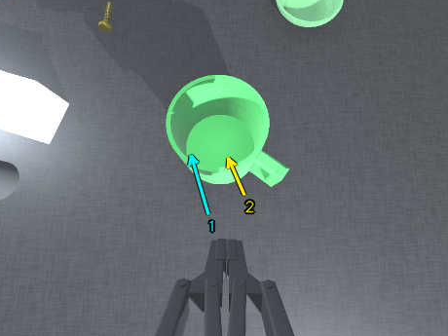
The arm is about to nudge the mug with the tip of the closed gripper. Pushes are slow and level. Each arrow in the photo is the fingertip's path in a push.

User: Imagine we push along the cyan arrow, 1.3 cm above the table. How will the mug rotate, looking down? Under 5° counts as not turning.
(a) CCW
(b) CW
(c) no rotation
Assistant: b
